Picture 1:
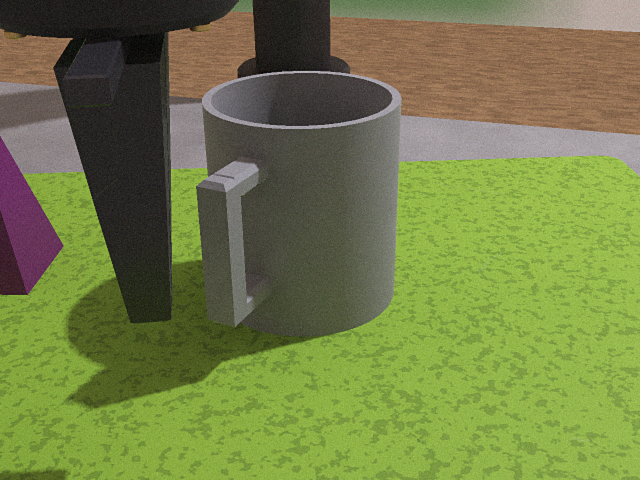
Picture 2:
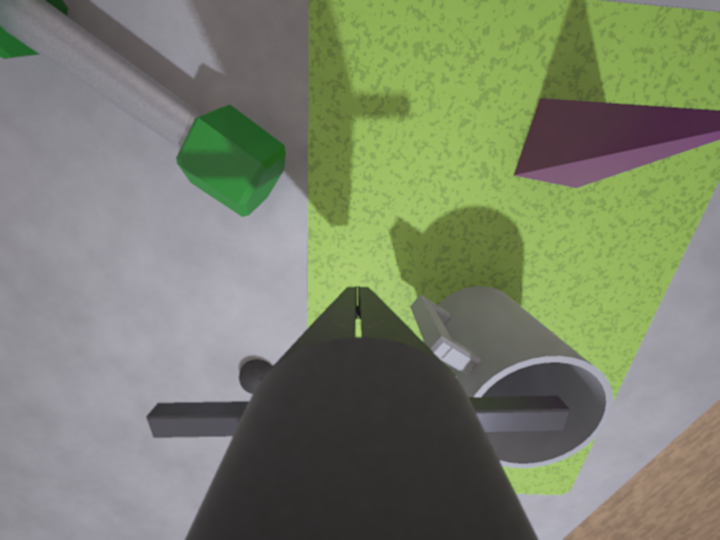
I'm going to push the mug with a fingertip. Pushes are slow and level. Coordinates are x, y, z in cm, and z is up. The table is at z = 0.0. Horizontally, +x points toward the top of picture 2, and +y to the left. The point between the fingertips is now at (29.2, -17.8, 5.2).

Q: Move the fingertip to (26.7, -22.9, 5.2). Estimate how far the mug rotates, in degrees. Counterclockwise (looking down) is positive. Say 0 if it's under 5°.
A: 0

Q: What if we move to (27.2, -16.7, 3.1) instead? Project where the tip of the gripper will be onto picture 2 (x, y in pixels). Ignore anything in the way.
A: (342, 308)

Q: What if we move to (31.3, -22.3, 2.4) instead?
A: (425, 248)
